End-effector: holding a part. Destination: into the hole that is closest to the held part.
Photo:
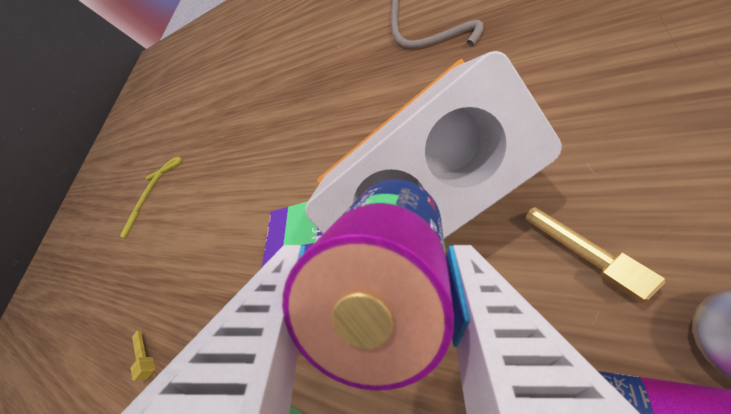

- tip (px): [396, 222]
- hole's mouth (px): [390, 206]
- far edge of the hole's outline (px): [396, 240]
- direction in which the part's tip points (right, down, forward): [0.19, -0.24, 0.95]
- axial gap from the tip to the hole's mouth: 24.0 mm
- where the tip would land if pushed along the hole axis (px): [392, 202]

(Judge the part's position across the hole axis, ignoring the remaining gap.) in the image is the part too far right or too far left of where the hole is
too far right

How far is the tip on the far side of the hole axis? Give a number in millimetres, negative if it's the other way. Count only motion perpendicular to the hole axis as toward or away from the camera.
-1.5

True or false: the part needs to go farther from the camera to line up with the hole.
True

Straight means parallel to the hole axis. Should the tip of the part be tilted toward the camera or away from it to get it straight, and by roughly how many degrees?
Toward the camera, 6°

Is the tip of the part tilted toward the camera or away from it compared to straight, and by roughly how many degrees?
Away from the camera, 6°

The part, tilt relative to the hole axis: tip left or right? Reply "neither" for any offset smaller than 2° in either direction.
right
